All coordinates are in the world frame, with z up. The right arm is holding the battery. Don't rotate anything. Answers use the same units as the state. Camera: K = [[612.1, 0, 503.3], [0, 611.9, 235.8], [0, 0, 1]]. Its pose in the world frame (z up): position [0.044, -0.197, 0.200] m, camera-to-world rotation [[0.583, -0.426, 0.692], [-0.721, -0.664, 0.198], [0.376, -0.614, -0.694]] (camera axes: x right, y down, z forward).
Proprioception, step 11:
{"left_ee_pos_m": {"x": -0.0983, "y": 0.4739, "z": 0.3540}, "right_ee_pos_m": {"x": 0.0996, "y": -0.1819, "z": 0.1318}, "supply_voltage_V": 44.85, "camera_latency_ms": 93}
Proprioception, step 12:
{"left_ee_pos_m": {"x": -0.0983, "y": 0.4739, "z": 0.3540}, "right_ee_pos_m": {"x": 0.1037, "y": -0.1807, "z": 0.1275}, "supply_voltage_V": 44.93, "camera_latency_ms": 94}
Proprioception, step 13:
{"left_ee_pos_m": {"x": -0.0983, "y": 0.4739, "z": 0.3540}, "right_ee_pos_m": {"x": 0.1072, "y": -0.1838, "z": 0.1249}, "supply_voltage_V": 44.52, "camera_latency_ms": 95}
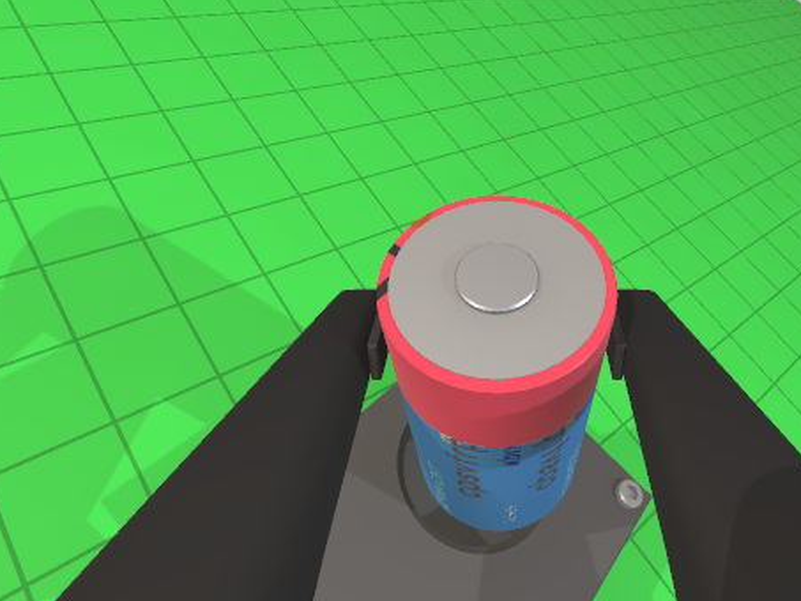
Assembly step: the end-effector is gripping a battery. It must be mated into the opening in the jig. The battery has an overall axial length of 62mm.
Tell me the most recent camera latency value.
95 ms

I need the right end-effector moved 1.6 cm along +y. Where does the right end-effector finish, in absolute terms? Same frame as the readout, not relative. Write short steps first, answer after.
Now at {"x": 0.1072, "y": -0.1838, "z": 0.1249}
Move by {"x": 0.0000, "y": 0.0160, "z": 0.0000}
x: 0.1072 + 0.0000 = 0.1072
y: -0.1838 + 0.0160 = -0.1678
z: 0.1249 + 0.0000 = 0.1249
Answer: {"x": 0.1072, "y": -0.1678, "z": 0.1249}

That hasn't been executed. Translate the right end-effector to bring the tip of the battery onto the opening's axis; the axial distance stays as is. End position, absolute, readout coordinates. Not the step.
{"x": 0.1084, "y": -0.1830, "z": 0.1249}
